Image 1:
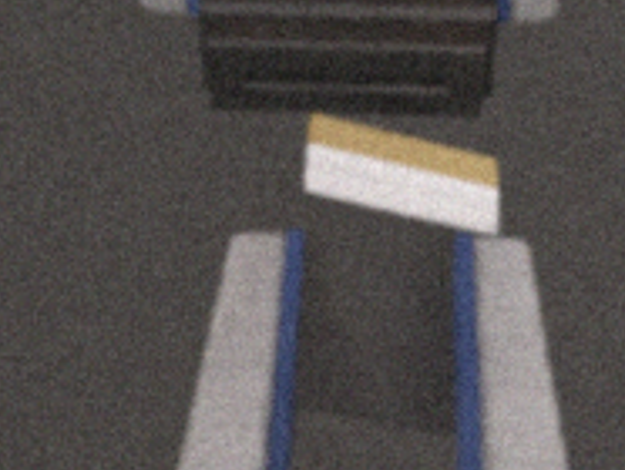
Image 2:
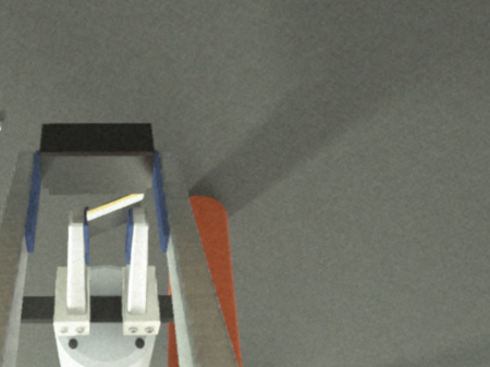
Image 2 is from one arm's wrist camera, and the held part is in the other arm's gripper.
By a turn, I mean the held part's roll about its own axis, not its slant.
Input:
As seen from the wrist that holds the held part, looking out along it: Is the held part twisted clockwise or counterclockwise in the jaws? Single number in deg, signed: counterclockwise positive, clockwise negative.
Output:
-22
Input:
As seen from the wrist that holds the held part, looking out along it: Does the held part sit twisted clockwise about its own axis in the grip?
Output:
yes
